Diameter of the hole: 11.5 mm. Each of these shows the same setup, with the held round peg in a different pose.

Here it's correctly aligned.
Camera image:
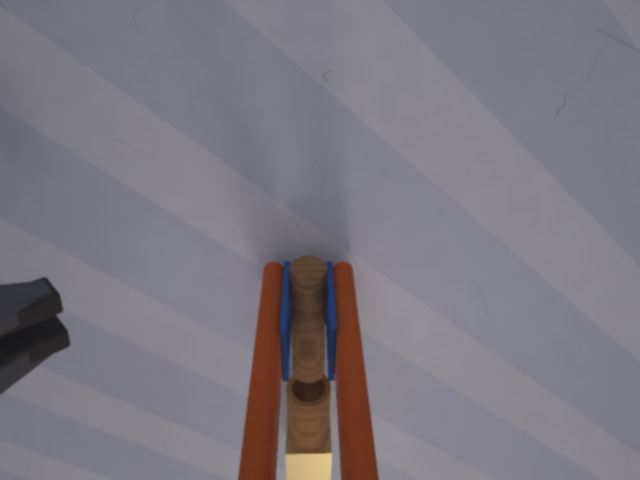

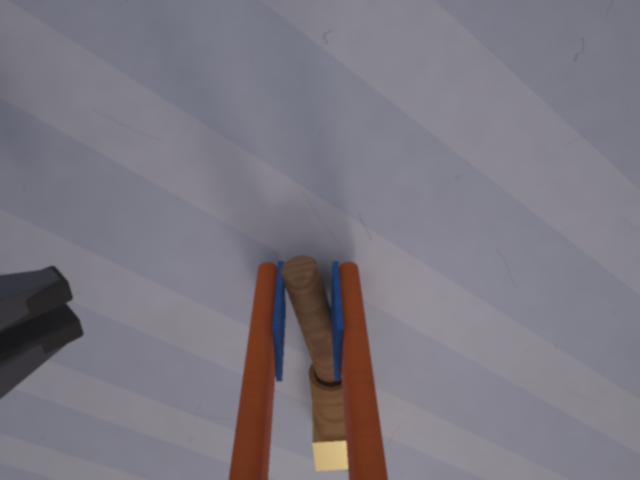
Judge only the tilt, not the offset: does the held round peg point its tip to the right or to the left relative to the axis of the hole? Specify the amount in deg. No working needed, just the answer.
9° right

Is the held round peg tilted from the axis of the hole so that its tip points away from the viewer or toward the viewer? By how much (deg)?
1° toward

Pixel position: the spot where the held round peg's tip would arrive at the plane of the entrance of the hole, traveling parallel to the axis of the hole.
(332, 371)

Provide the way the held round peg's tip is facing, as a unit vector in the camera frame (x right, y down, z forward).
[0.22, 0.80, 0.55]

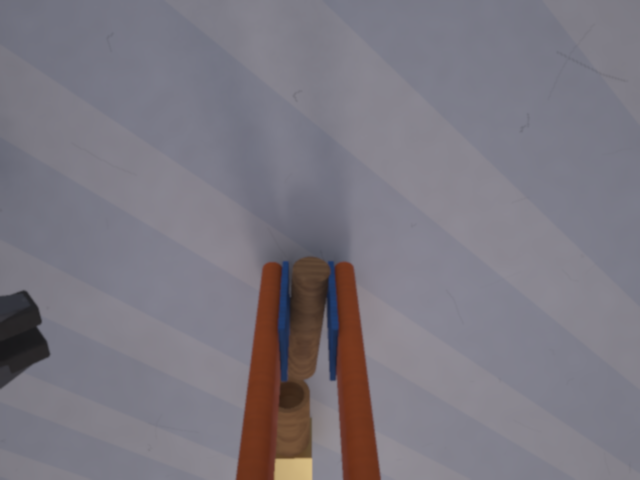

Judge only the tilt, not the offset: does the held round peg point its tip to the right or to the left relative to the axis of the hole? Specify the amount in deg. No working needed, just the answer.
5° left

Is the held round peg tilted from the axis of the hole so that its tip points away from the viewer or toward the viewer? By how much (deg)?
3° away

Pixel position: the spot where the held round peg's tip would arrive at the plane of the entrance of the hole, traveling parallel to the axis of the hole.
(300, 393)

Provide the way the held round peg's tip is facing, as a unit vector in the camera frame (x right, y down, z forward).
[-0.10, 0.79, 0.60]

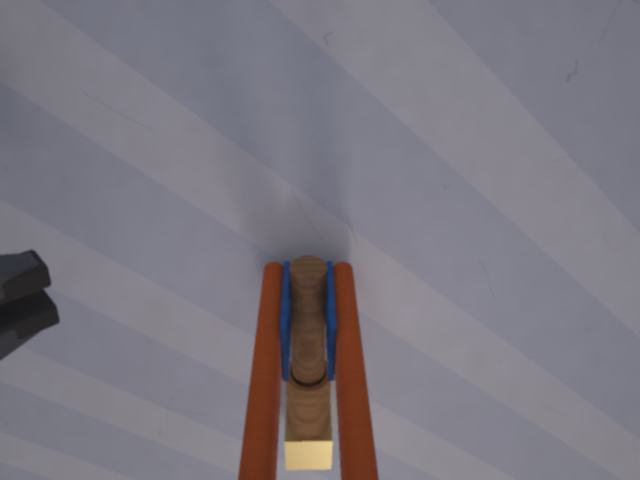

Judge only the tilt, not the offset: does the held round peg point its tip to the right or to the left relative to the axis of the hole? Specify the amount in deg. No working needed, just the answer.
0°

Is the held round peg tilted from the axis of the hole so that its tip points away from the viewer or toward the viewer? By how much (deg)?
0°

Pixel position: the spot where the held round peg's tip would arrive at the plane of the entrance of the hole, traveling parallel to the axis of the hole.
(308, 371)

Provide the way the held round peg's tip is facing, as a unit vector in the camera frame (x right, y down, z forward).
[-0.02, 0.82, 0.57]

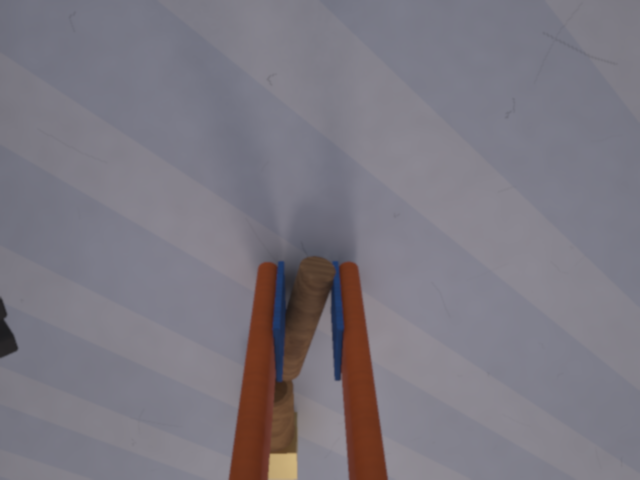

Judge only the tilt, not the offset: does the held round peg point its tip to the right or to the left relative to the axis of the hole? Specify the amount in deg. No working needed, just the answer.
14° left

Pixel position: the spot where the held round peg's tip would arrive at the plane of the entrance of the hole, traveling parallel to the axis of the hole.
(285, 387)

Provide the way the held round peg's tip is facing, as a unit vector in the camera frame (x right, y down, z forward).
[-0.26, 0.79, 0.56]

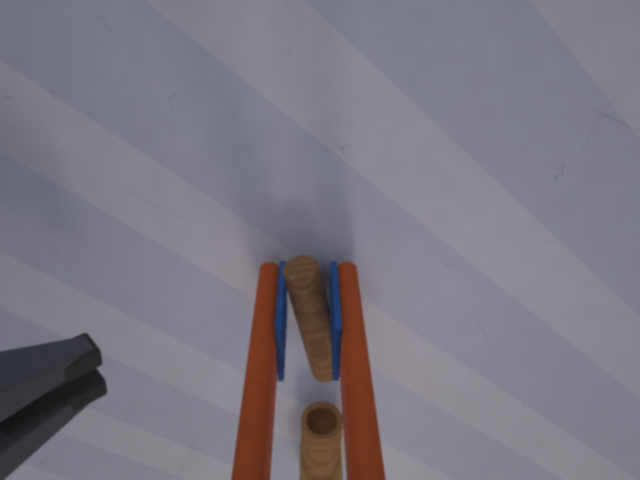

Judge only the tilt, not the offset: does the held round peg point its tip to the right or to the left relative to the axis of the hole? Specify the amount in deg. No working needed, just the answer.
11° right

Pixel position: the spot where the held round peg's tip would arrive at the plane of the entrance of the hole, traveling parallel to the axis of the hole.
(325, 418)

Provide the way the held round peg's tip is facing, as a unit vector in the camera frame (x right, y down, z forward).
[0.17, 0.81, 0.56]

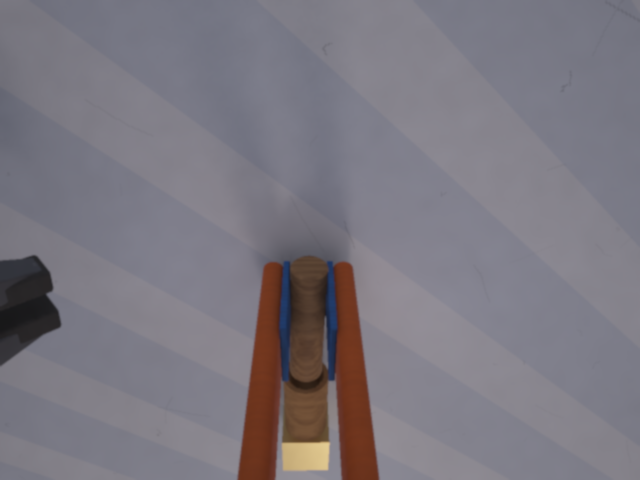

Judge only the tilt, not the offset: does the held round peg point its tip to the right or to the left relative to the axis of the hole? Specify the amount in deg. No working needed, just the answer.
1° left

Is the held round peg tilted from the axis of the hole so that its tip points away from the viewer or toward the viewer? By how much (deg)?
1° away

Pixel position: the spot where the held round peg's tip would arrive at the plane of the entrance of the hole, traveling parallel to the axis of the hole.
(305, 374)

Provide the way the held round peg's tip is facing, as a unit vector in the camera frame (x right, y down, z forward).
[-0.04, 0.81, 0.58]

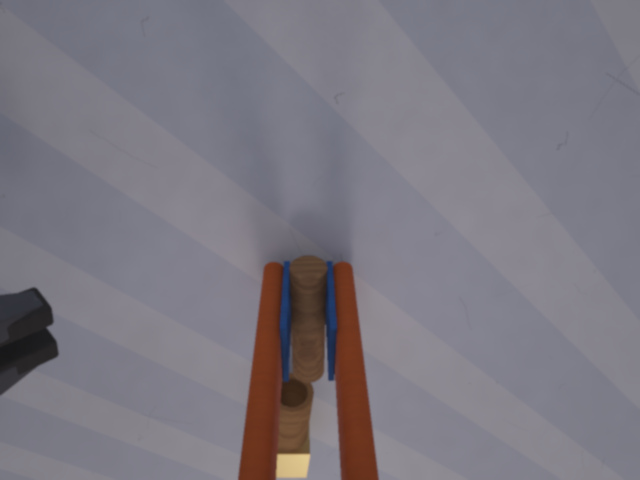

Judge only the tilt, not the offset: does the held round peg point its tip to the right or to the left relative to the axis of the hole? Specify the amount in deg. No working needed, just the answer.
5° right

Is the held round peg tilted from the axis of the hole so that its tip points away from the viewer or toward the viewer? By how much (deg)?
3° toward

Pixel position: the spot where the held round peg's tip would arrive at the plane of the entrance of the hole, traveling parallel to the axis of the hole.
(305, 392)

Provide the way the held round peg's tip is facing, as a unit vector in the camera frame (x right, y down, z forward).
[-0.02, 0.82, 0.57]
